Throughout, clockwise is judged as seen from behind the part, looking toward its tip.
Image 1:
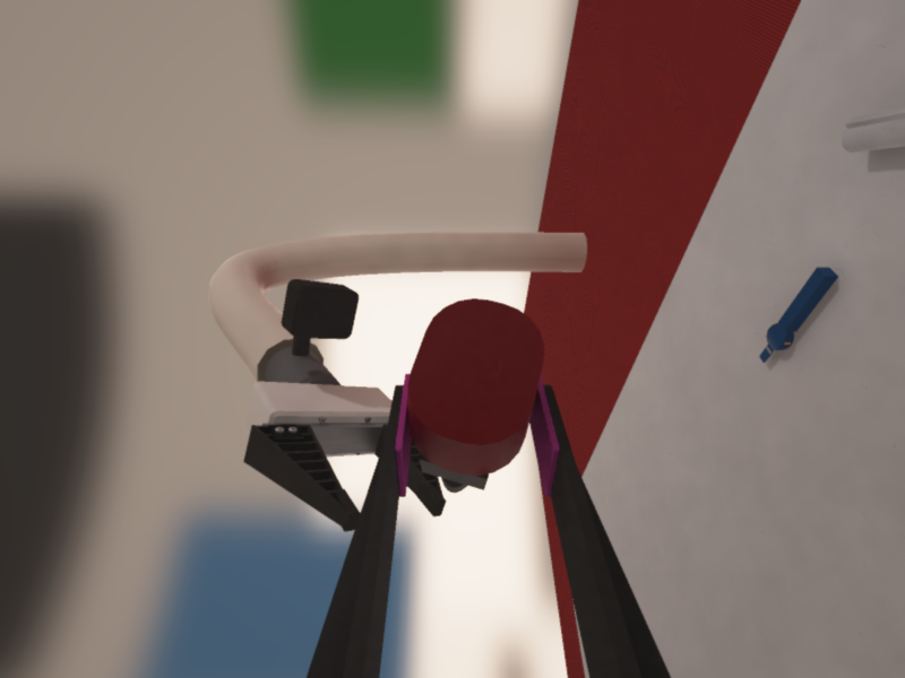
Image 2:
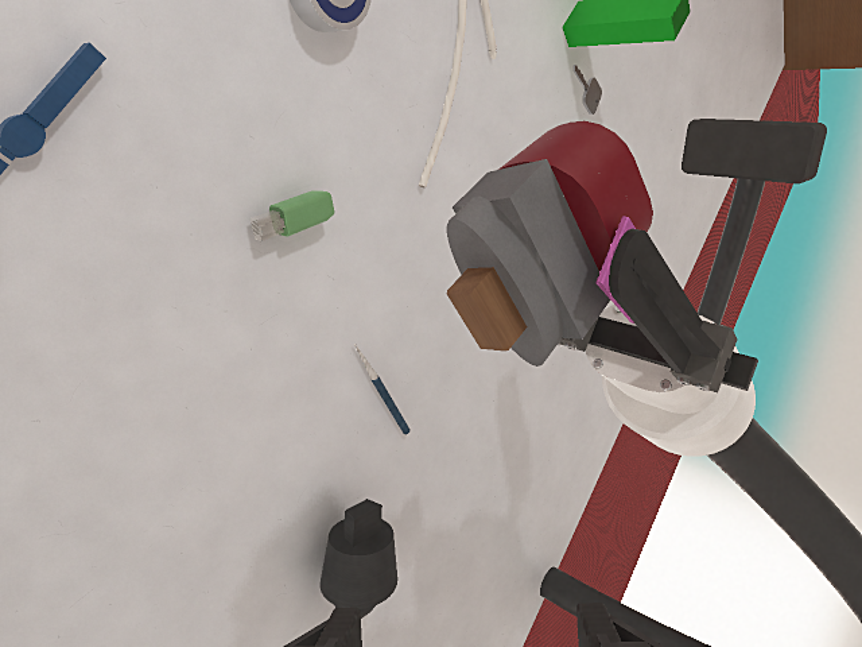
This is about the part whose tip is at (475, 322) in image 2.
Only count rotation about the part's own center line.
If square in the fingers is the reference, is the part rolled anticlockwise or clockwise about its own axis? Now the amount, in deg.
16 degrees clockwise
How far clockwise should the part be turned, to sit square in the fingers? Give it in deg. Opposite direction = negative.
-16
